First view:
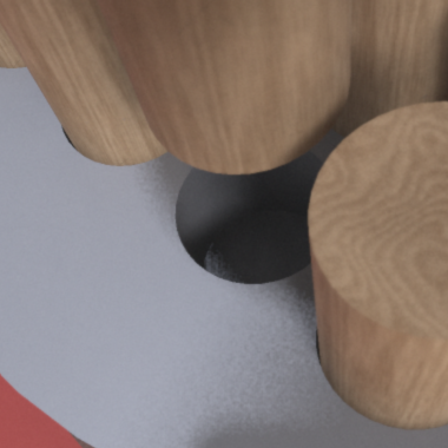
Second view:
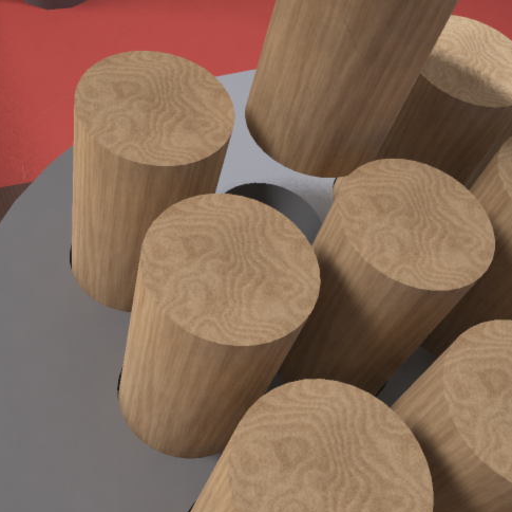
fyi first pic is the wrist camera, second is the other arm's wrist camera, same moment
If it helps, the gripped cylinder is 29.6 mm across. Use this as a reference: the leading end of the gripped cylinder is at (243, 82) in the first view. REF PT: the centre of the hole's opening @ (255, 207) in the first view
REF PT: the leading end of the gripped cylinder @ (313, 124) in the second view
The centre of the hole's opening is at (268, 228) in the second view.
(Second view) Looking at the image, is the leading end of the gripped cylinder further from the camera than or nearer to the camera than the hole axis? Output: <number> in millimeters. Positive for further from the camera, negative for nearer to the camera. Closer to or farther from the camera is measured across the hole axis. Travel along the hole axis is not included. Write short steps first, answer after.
The second view: leading end at (313, 124), hole at (268, 228)
The first view: leading end at (243, 82), hole at (255, 207)
Let g be the gap along the axis, d the offset away from the second view's camera, and s the offset to the right in the second view
s ≈ 0.7 mm
In the second view it looks 23.7 mm out along the axis: 0.65 g + 0.76 d = 23.7
In the first view it looks 2.2 mm across the axis (right is positive): -0.99 d + 0.14 s = 2.2
Solving: g = 38.9 mm, d = -2.1 mm
Final answer: -2.1

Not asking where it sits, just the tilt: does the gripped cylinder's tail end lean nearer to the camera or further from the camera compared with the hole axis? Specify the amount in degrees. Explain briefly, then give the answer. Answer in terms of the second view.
Leading end at (313, 124)
20 mm back along its center line: (344, 46)
If it were straight, that would be at (344, 46)
The difference has a component of 0.0 px nearer to the camera
At about 3.28 px/mm, that's 0.0 / 3.28 = 0.0 mm
Its tail end leans asin(0.0 / 20) = 0° that way
Final answer: 0°

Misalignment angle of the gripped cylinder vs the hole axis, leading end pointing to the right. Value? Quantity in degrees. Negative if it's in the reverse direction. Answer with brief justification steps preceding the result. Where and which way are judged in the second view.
Leading end at (313, 124)
20 mm back along its center line: (344, 46)
If it were straight, that would be at (344, 46)
The difference has a component of 0.0 px to the right
At about 5.32 px/mm, that's 0.0 / 5.32 = 0.0 mm
Its tail end leans asin(0.0 / 20) = 0° that way
Final answer: 0
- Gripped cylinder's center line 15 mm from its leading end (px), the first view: (230, 13)
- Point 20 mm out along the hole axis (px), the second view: (288, 176)
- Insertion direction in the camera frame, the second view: [-0.18, 0.52, 0.83]
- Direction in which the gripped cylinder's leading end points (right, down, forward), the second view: [-0.18, 0.52, 0.83]
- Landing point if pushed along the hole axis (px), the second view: (268, 235)
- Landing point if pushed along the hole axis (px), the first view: (266, 203)
